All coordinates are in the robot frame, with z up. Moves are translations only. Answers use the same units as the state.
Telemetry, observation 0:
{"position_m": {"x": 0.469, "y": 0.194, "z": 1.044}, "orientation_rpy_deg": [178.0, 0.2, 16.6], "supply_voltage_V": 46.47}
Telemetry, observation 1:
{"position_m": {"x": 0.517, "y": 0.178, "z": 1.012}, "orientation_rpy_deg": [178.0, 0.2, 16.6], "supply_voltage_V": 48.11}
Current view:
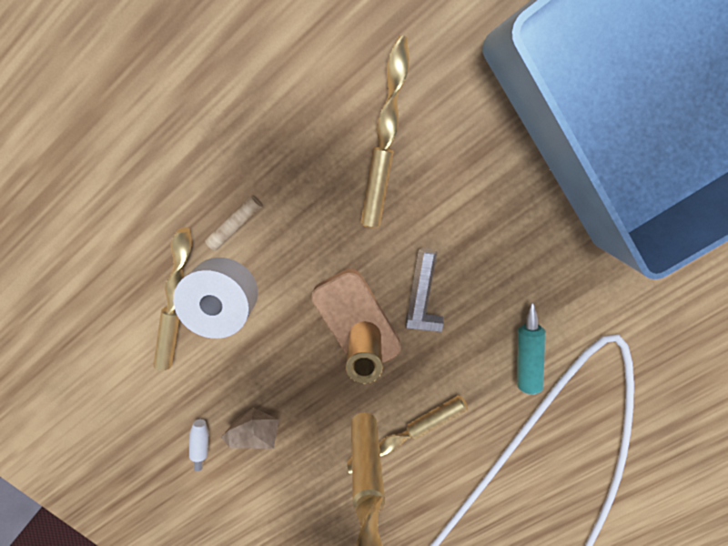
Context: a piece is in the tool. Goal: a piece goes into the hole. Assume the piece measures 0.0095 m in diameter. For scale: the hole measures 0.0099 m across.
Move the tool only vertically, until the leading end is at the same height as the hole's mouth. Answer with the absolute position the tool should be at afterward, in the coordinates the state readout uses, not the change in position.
{"x": 0.517, "y": 0.178, "z": 0.970}
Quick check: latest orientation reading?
[178.0, 0.2, 16.6]
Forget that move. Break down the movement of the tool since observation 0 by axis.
{"x": 0.048, "y": -0.016, "z": -0.032}
